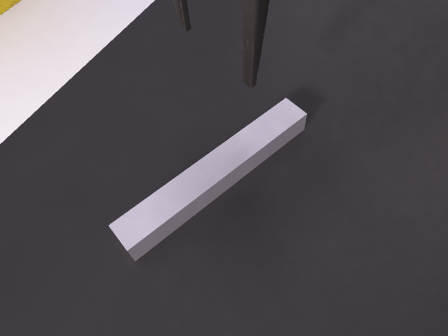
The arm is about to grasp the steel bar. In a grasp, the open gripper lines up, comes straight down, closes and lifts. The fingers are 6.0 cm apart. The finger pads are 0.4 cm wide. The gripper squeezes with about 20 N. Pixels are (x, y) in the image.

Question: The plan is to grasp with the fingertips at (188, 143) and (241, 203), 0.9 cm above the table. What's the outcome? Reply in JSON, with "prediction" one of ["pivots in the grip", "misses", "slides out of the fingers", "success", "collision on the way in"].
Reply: {"prediction": "success"}
